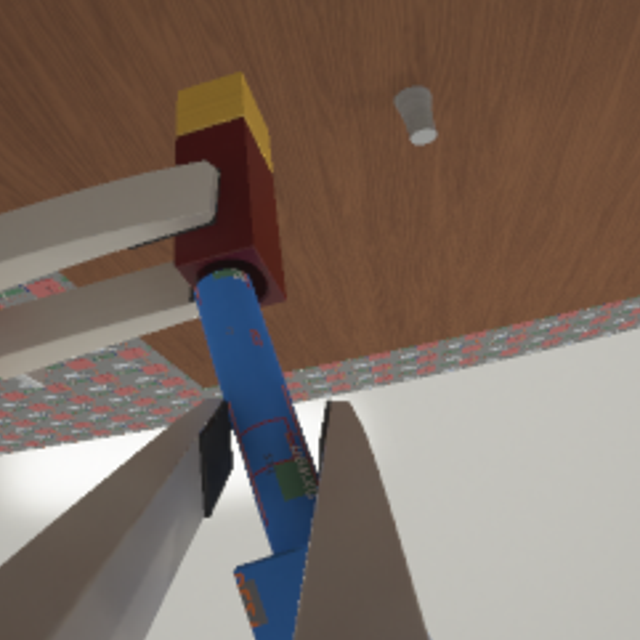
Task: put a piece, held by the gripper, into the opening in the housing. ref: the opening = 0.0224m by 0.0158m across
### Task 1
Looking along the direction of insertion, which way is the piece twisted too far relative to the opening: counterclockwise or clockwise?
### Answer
clockwise
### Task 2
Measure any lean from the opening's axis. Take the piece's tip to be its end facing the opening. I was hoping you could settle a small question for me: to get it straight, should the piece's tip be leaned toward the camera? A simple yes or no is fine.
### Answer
Yes
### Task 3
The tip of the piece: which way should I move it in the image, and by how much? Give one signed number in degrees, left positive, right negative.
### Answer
-11°
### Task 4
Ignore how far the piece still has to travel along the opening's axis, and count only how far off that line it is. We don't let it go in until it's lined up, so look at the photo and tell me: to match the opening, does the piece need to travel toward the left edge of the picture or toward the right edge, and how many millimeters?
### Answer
Toward the right edge, 2.5 mm
